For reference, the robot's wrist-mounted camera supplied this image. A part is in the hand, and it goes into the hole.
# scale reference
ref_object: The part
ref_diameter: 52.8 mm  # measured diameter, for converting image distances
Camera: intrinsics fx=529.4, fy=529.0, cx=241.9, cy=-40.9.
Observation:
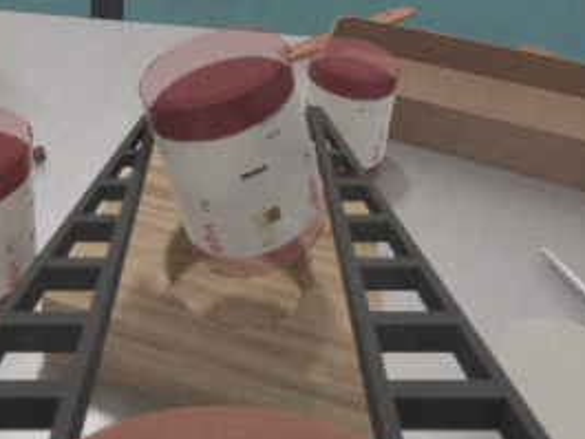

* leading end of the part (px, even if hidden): (259, 220)
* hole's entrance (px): (238, 256)
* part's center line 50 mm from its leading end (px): (225, 107)
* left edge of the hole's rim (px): (168, 246)
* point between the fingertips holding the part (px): (234, 110)
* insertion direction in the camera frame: [-0.09, 0.96, 0.28]
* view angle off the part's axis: 48.9°
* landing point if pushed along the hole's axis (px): (253, 273)
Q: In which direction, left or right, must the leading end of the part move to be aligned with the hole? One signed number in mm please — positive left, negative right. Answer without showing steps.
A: 6.3
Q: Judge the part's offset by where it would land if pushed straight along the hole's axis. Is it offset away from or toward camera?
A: Toward
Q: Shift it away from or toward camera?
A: Away
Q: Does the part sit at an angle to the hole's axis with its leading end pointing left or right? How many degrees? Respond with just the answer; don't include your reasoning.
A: right, 19.1°
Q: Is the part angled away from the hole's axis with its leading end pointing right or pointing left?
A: right
